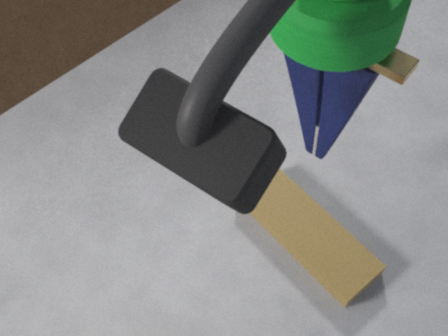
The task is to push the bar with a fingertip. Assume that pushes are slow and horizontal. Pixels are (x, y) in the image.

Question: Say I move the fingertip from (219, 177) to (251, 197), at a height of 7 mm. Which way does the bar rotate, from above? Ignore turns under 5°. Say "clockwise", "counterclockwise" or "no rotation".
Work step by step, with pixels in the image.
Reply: In the image, it goes mostly right.
The center of mass is at (307, 231).
The push's line passes through the center of mass.
Pushing right, through the center of mass, slides it with almost no turn.
Answer: no rotation
